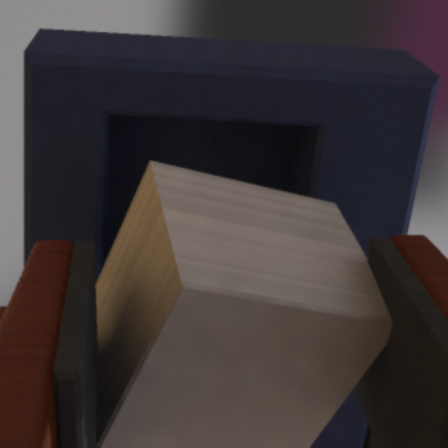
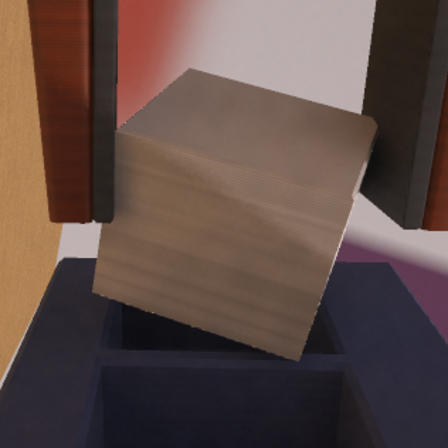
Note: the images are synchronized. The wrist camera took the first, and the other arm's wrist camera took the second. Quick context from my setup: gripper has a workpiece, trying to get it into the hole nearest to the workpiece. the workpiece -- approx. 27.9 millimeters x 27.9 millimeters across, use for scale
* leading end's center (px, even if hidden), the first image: x=205, y=257
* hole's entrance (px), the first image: x=203, y=218
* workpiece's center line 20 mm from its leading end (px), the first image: x=239, y=368
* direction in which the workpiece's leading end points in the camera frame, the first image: [-0.14, -0.55, 0.83]
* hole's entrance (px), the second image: x=217, y=306
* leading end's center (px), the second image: x=221, y=278
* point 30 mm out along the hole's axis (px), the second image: x=226, y=95
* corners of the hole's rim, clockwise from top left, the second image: x=121, y=271, x=307, y=274, x=339, y=351, x=105, y=346
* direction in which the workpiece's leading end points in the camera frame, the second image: [-0.15, 0.79, 0.59]
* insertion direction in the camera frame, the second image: [0.00, 0.91, 0.41]
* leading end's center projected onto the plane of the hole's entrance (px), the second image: x=219, y=315
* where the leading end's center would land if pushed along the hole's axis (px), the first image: x=203, y=239

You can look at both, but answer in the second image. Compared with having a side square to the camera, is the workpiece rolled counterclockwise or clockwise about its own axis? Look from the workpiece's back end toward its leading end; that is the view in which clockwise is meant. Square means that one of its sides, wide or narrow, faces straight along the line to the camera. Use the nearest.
clockwise

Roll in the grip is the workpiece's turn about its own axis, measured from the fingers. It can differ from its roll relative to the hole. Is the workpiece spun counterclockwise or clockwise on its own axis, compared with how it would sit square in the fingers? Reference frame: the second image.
clockwise

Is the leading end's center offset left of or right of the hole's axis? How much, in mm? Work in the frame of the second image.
right, 0.4 mm

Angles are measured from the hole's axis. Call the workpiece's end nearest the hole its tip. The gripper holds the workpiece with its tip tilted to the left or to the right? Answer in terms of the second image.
The tip is tilted to the left.

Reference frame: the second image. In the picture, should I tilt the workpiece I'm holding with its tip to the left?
No

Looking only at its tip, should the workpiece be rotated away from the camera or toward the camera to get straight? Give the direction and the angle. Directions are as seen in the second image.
Toward the camera, 12°

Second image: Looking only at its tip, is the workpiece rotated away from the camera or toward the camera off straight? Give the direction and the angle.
Away from the camera, 12°

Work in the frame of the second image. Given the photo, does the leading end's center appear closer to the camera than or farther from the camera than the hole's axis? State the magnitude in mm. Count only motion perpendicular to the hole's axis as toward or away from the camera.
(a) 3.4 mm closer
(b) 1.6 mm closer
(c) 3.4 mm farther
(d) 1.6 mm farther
a

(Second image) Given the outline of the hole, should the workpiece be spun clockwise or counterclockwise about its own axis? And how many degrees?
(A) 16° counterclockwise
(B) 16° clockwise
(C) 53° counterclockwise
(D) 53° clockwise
A
